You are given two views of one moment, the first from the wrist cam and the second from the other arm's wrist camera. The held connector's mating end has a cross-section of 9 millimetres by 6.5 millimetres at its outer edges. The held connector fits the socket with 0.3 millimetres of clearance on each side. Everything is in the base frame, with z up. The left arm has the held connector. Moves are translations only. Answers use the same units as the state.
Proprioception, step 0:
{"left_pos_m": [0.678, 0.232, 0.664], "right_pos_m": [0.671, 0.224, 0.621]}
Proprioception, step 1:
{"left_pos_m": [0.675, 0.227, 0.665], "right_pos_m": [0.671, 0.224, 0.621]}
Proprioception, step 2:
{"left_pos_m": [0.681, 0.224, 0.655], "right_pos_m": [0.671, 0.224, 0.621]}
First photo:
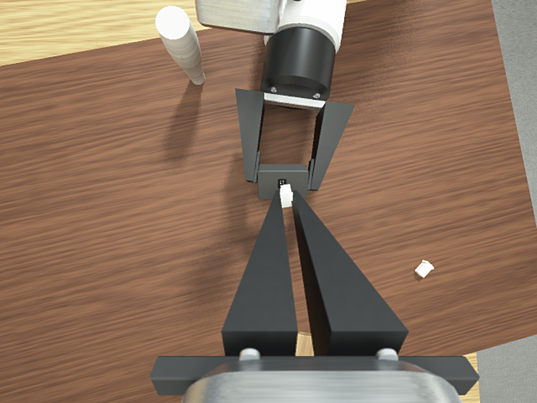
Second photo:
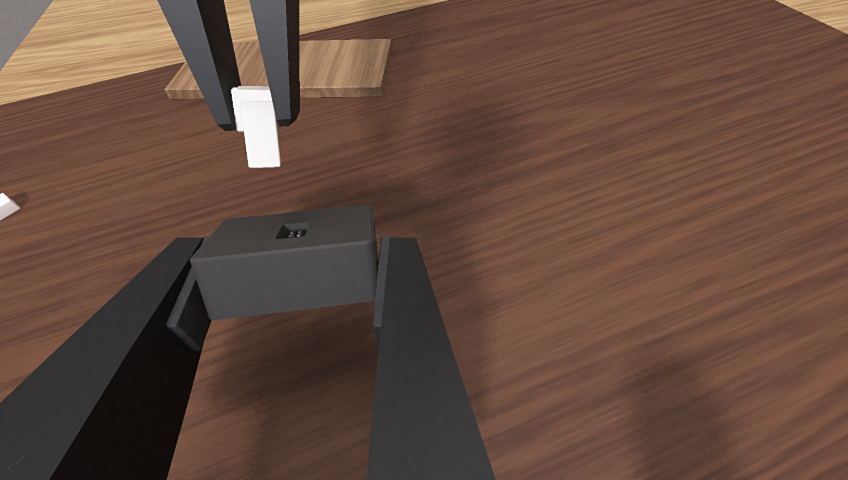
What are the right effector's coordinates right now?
[0.671, 0.224, 0.621]
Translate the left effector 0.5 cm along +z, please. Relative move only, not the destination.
[0.000, 0.000, 0.005]
